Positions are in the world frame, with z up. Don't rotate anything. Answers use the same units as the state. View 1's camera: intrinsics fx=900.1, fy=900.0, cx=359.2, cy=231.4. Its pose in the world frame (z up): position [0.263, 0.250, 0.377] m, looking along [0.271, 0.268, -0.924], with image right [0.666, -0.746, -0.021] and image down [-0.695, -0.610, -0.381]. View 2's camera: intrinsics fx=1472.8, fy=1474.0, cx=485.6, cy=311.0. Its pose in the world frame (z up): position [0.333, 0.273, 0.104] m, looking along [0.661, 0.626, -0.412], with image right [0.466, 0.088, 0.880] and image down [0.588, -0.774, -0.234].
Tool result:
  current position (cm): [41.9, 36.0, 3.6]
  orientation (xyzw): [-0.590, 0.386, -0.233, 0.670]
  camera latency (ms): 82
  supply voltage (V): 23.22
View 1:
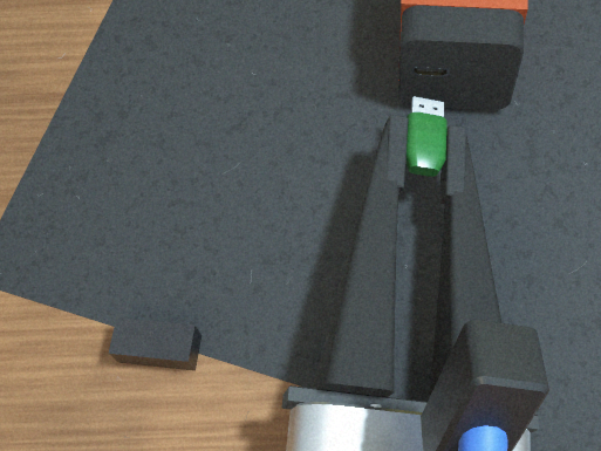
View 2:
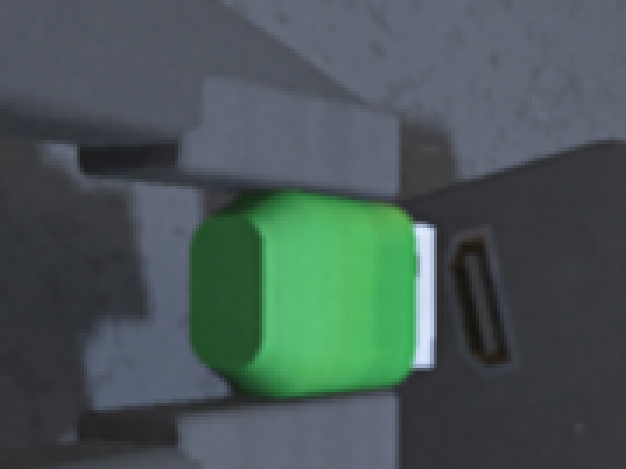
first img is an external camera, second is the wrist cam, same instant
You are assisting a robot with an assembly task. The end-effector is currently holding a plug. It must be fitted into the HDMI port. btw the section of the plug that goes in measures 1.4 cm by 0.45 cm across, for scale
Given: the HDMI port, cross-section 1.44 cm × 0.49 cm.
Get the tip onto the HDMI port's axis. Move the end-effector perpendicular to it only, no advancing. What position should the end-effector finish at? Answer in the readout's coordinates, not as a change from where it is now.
[41.9, 35.9, 3.6]
